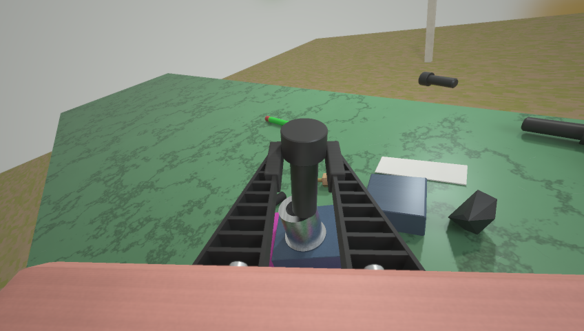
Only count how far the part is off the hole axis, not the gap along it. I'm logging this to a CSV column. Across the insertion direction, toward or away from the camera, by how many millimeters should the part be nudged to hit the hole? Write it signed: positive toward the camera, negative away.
-6.3
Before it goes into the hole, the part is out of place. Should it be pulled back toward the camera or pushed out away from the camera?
Pushed out
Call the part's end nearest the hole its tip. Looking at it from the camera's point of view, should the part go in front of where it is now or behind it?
behind
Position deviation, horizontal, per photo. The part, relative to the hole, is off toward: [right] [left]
Right
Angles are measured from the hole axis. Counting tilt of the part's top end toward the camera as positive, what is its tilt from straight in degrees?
6.0°
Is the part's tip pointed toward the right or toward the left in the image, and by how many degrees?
Toward the left, 10.3°
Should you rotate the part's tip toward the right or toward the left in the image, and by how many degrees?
Toward the right, 10.3°
